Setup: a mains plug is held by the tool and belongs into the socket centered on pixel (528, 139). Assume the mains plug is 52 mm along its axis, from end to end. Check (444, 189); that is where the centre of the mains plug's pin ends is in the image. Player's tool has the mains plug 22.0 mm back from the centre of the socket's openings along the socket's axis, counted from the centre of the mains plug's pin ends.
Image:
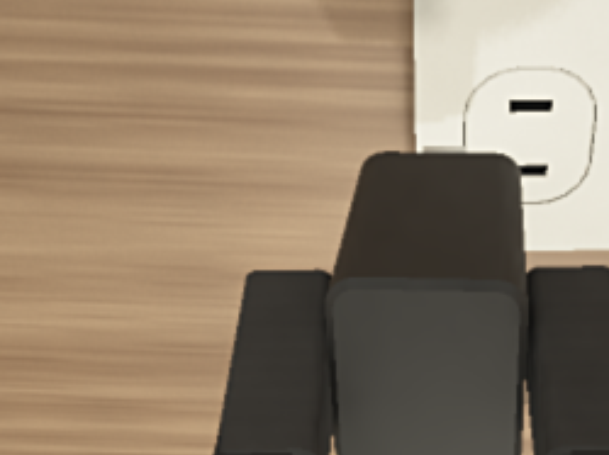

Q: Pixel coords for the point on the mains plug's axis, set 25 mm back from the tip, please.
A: (437, 269)
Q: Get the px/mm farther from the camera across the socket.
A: 5.0
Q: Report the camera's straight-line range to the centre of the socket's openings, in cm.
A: 18.5 cm
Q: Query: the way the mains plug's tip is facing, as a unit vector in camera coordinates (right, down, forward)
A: [0.07, -0.50, 0.87]
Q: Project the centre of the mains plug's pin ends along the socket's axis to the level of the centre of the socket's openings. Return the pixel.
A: (442, 111)
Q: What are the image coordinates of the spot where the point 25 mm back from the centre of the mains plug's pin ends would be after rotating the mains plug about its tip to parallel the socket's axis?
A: (448, 300)
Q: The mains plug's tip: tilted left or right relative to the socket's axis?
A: Right
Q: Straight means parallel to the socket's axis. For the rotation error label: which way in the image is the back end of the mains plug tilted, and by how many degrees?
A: Left, 2°
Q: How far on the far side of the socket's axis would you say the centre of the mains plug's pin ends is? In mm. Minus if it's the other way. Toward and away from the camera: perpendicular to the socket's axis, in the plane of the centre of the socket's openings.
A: -7.0
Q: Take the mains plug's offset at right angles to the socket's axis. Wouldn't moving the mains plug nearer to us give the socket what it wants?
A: No
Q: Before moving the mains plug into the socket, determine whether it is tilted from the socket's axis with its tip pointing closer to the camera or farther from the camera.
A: Farther
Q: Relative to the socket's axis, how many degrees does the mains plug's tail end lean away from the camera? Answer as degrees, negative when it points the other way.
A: -12
